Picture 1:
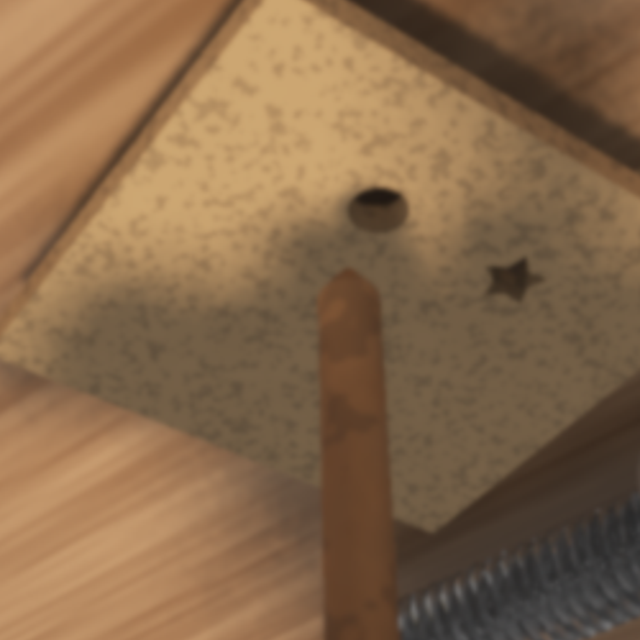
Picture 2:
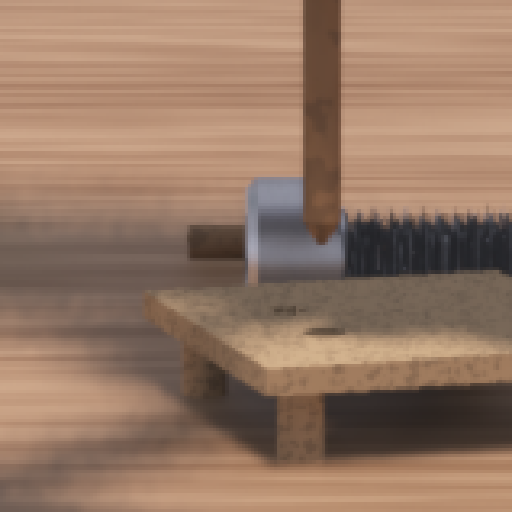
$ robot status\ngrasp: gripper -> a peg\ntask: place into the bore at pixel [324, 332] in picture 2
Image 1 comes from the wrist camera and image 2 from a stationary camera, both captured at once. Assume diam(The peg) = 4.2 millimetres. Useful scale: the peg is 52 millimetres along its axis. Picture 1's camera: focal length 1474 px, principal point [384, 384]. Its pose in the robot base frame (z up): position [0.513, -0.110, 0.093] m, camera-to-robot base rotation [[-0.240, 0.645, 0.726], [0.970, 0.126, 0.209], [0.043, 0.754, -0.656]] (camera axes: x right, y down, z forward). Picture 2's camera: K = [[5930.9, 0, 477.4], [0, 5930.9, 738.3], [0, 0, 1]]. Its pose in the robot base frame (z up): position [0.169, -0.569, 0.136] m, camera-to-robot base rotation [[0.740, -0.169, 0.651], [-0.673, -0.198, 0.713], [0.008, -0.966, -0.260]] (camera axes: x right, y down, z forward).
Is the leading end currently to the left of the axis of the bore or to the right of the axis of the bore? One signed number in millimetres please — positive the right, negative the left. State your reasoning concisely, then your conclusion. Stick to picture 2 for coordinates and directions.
Leading end at [321, 243], bore at [324, 332]
Gap along the axis ≈ 10.6 mm
Pushed straight in, it lands at [321, 340]
Its miss has a component of 2.9 px to the left
Scale that way ≈ 9.24 px/mm
Offset = 2.9 / 9.24 = 0.3 mm
=> -0.3
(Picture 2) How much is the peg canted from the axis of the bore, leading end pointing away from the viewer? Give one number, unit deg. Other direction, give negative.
0
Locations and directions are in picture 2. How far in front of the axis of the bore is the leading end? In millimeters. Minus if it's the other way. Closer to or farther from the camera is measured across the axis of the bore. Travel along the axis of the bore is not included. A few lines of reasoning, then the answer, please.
Picture 2: leading end at [321, 243], bore at [324, 332]
Picture 1: leading end at [348, 273], bore at [378, 210]
Let g be the gap along the axis, d the offset away from picture 2's camera, and s the offset to the right in picture 2
s ≈ -0.3 mm
In picture 2 it looks 9.5 mm out along the axis: 0.98 g + 0.19 d = 9.5
In picture 1 it looks -2.3 mm across the axis (right is positive): 0.54 d - 0.84 s = -2.3
Solving: g = 10.6 mm, d = -4.7 mm
=> 4.7
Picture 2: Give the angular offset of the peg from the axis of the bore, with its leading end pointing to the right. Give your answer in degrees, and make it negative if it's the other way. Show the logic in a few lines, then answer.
Leading end at [321, 243]
20 mm back along its center line: [322, 58]
If it were straight, that would be at [322, 58]
The difference has a component of 0.0 px to the left
At about 9.39 px/mm, that's 0.0 / 9.39 = 0.0 mm
Its rear end leans asin(0.0 / 20) = 0° that way
=> 0
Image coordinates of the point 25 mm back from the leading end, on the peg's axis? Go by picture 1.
[360, 584]
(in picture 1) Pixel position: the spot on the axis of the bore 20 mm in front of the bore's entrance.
[391, 416]
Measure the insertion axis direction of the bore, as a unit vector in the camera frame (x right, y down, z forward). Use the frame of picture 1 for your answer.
[-0.04, -0.75, 0.66]
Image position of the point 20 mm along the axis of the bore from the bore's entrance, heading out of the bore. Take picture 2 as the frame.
[324, 149]
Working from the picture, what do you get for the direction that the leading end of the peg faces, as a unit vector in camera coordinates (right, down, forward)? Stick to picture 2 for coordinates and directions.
[-0.01, 0.97, 0.26]
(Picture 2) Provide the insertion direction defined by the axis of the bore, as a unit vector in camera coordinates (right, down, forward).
[-0.01, 0.97, 0.26]
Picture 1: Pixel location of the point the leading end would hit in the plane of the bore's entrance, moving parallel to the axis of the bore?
[344, 169]
